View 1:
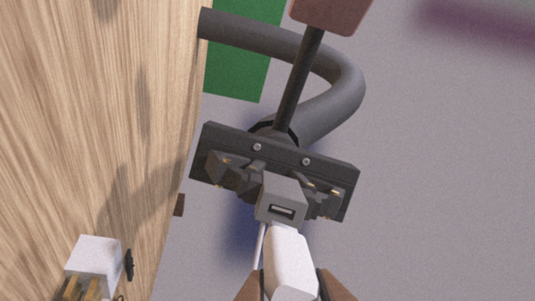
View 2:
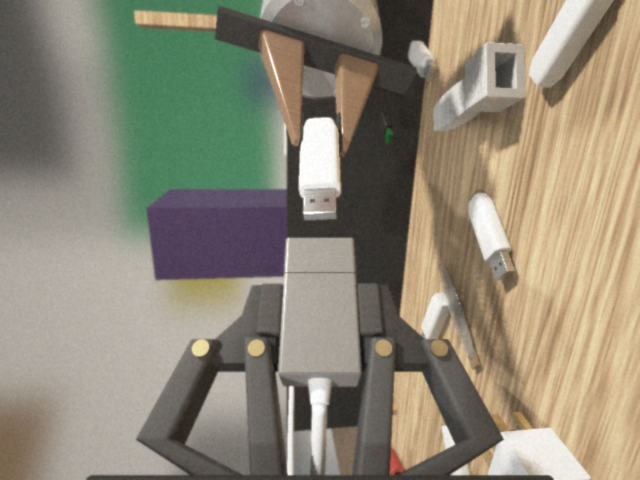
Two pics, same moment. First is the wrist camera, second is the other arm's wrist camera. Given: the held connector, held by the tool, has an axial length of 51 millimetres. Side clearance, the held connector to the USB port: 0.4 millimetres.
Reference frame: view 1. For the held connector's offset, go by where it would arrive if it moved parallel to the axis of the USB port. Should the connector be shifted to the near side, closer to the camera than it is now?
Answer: Yes
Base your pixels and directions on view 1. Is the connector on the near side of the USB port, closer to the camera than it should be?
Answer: No
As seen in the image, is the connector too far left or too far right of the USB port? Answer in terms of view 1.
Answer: Too far left
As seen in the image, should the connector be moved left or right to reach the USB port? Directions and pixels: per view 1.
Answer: Right
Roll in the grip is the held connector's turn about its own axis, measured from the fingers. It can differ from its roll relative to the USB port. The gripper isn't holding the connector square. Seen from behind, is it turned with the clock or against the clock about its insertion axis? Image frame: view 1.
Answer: It's turned with the clock.
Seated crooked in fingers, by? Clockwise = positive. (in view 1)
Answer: +22°
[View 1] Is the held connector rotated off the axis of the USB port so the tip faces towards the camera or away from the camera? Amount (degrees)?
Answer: 0°
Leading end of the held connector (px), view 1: [282, 229]
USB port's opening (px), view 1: [281, 212]
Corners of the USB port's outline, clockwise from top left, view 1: [270, 203], [296, 210], [292, 221], [266, 213]
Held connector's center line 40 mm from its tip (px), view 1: [290, 280]
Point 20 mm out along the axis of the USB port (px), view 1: [284, 229]
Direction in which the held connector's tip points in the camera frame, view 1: [-0.02, -0.16, 0.99]
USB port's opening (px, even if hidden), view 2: [319, 249]
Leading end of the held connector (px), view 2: [320, 216]
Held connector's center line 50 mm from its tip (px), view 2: [320, 126]
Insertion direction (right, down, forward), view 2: [0.00, 0.83, -0.56]
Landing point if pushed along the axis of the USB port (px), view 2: [320, 252]
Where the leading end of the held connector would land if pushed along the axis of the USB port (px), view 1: [280, 215]
